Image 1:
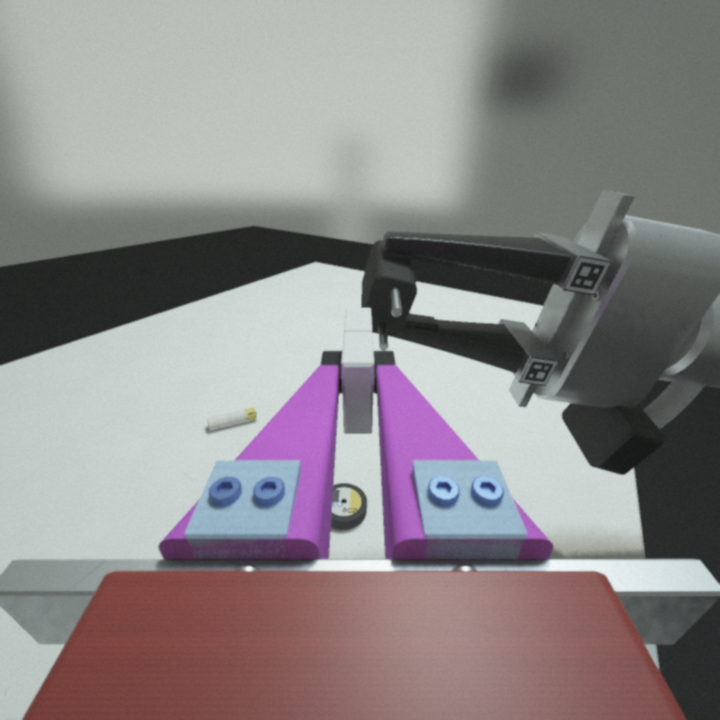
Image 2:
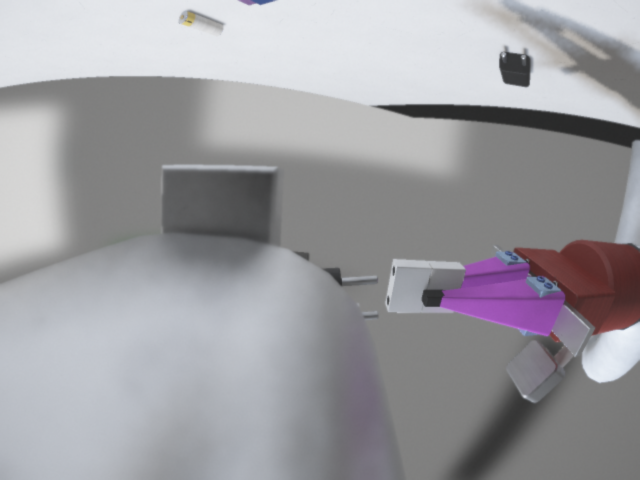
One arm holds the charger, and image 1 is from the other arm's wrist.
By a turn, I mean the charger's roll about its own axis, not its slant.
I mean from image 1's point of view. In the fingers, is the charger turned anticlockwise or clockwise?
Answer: clockwise

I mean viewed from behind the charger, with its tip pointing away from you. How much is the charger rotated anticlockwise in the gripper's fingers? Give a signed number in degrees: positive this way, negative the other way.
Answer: 5.0
